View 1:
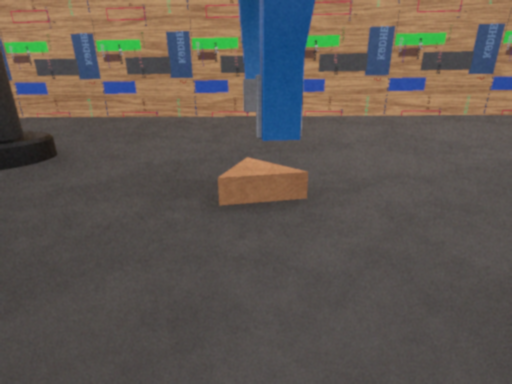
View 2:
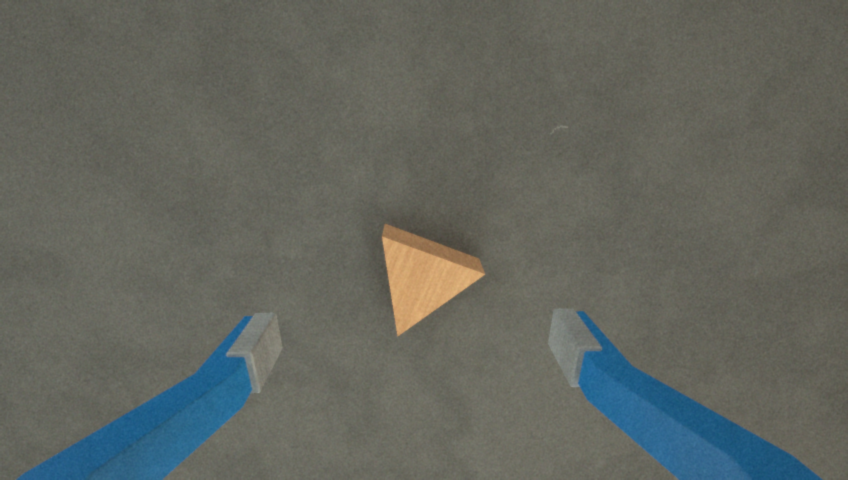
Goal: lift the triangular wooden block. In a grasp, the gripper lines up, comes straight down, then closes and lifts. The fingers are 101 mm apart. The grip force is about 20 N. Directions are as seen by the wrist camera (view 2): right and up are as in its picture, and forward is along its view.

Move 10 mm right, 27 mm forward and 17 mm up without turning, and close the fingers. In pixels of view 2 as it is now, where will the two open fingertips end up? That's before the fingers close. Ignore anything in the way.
(327, 277) and (552, 275)

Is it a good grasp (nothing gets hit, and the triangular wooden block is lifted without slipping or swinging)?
Yes
